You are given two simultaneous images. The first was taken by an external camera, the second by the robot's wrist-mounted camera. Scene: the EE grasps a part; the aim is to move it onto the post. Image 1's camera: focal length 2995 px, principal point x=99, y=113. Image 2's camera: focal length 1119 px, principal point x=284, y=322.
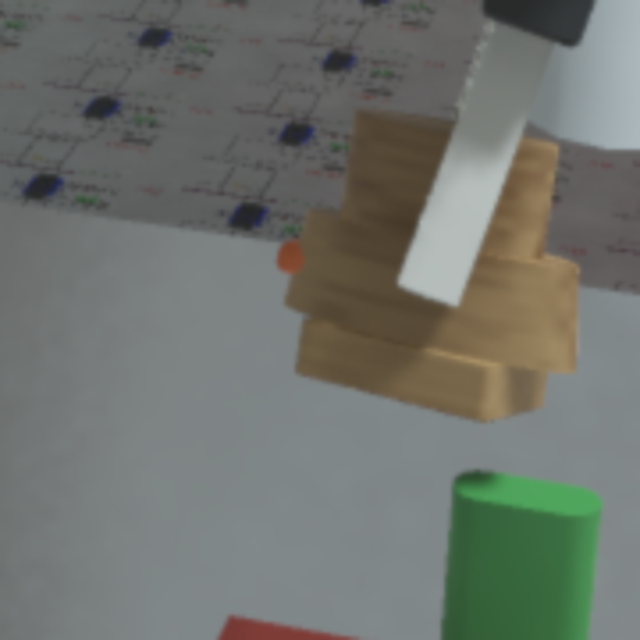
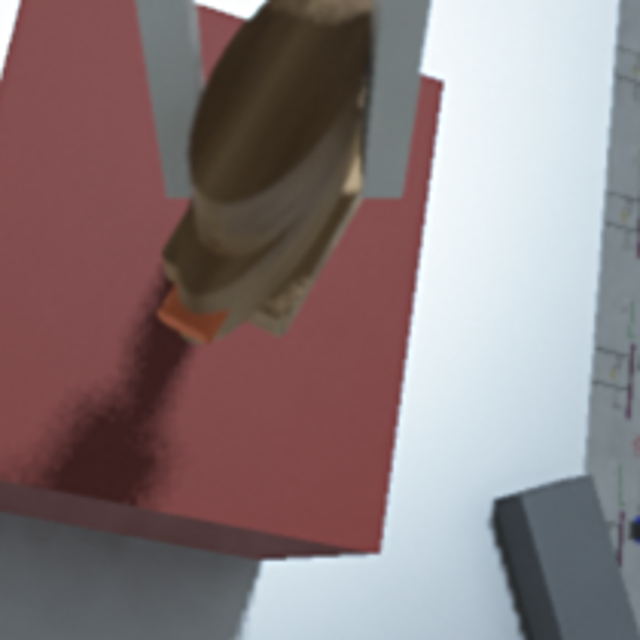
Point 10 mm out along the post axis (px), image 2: x=318, y=116
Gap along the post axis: 12.3 mm
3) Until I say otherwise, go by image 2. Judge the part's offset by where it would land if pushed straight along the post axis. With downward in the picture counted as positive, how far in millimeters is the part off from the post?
+18.1 mm
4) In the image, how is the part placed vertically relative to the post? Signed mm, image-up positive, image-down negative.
-18.1 mm
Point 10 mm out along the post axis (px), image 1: x=531, y=437
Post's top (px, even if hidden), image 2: x=299, y=139
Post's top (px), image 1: x=526, y=492
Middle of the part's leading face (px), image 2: x=278, y=213
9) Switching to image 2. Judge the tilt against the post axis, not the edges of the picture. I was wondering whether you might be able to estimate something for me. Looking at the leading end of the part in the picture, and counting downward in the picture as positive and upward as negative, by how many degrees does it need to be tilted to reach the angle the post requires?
-4°
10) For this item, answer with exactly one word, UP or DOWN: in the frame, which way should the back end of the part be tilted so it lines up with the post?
DOWN
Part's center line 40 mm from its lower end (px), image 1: x=452, y=142
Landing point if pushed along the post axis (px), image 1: x=413, y=458
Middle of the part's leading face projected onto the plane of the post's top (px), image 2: x=255, y=236
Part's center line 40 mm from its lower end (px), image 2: x=283, y=87
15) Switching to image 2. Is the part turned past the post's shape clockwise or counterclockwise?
clockwise
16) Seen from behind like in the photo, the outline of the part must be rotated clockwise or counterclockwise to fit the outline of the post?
counterclockwise
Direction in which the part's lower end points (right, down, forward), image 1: [-0.12, 0.98, 0.13]
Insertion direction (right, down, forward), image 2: [-0.31, 0.21, 0.93]
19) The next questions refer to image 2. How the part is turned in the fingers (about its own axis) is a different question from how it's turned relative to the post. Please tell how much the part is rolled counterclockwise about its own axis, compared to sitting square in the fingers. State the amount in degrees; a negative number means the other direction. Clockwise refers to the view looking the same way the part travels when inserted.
-29
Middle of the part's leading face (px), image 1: x=418, y=391
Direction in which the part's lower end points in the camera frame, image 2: [-0.02, 0.29, 0.96]
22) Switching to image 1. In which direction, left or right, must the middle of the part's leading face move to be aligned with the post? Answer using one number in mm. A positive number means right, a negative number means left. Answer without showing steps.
18.2
